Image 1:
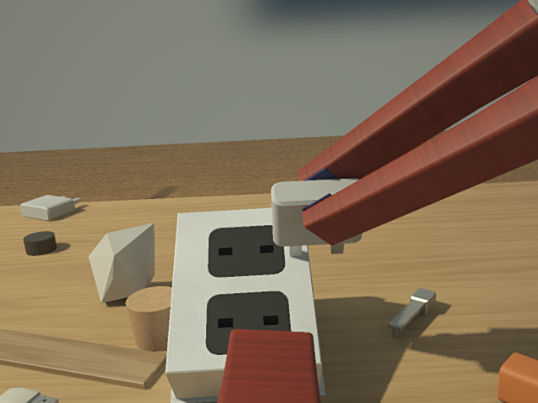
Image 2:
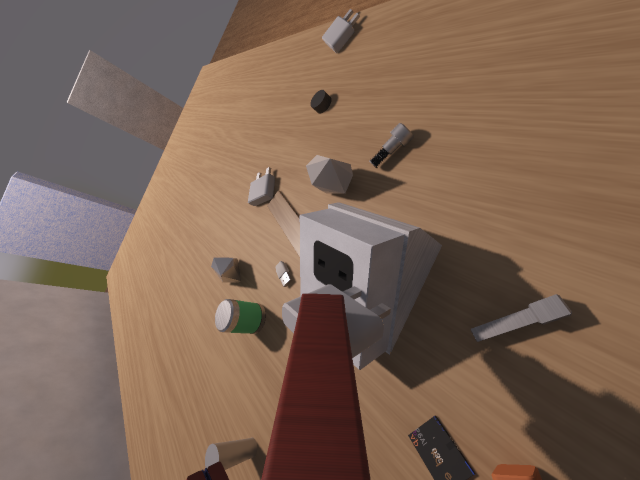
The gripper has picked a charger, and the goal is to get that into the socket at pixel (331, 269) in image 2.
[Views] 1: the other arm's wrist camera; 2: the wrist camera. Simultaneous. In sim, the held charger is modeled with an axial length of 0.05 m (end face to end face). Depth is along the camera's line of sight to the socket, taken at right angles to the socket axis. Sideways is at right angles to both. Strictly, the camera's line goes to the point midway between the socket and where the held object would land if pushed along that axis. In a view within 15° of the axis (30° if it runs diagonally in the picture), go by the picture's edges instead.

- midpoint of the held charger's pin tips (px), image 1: (315, 252)
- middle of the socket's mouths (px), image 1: (246, 250)
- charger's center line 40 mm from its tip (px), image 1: (318, 203)
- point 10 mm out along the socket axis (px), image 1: (245, 239)
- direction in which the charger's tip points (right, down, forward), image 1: [0.03, 0.65, 0.76]
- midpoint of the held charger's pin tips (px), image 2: (371, 299)
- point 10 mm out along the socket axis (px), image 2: (320, 273)
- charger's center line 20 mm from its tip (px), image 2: (347, 311)
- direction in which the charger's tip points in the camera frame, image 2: [0.78, -0.23, 0.59]
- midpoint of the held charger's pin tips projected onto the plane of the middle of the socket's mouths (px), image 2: (371, 298)
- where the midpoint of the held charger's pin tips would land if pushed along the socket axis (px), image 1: (315, 252)
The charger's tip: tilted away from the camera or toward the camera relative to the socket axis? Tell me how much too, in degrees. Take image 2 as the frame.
0°
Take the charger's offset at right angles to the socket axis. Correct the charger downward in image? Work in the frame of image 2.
No
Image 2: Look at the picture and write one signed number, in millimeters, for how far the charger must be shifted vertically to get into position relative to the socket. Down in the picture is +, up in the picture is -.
-28 mm
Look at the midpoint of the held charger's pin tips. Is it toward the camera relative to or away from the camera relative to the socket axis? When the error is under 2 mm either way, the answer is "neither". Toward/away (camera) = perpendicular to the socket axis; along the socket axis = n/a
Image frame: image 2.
toward
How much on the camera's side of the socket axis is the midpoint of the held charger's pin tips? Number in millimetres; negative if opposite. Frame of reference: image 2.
25
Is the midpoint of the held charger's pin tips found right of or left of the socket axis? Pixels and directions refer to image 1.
right
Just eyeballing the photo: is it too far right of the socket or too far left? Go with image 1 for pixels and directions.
It's too far right.
